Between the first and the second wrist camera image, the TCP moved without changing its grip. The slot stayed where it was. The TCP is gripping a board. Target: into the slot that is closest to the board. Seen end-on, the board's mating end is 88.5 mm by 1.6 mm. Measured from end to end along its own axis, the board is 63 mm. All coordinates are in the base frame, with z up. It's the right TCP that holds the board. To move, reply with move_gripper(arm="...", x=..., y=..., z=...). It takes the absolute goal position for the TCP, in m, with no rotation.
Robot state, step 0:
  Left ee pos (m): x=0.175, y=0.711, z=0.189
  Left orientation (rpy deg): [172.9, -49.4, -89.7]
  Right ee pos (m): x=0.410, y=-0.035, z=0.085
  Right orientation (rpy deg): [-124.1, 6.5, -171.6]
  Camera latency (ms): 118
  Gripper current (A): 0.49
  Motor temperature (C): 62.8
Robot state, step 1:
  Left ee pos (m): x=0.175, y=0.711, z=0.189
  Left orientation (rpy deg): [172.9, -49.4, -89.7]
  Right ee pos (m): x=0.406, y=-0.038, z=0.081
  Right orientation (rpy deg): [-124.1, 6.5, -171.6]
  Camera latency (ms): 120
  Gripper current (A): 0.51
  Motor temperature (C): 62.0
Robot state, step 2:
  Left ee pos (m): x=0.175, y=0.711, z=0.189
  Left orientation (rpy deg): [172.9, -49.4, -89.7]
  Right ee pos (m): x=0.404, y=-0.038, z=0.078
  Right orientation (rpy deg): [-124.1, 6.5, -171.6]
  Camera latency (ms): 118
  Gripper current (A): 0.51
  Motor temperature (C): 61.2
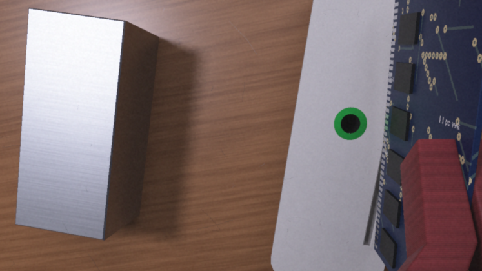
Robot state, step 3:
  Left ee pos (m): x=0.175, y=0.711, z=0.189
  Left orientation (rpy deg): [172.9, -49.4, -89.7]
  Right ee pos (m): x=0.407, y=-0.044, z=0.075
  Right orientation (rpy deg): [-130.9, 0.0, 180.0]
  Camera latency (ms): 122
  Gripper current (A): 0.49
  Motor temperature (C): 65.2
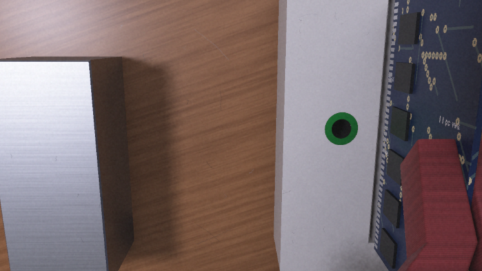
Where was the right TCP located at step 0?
x=0.410, y=-0.035, z=0.085

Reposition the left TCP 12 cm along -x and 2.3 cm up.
move_gripper(arm="left", x=0.055, y=0.711, z=0.212)
